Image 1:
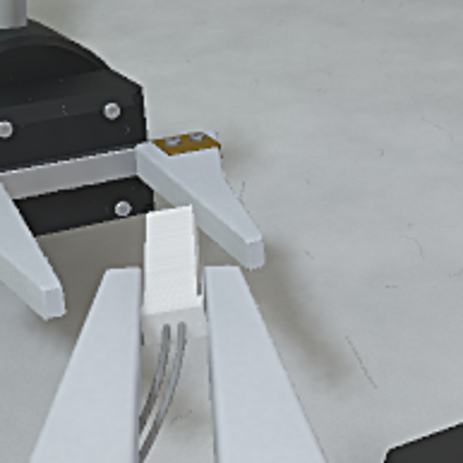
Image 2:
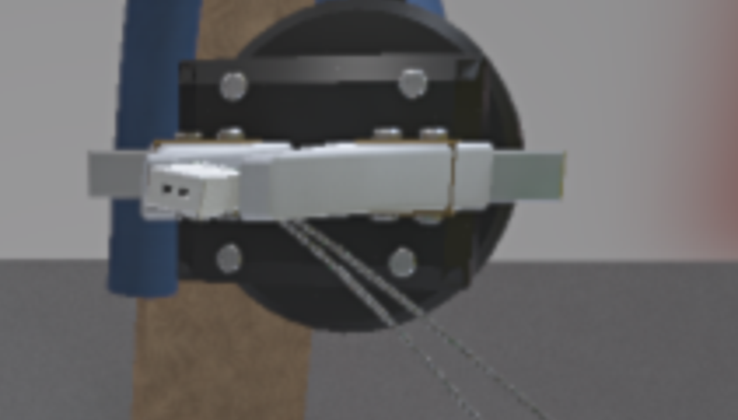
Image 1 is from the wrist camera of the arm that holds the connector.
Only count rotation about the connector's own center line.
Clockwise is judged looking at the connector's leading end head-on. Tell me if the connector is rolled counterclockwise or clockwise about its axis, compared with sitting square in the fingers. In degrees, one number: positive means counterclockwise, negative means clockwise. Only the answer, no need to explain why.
-10
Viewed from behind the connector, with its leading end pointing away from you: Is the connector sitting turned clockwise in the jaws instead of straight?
No
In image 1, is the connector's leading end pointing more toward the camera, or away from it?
Away
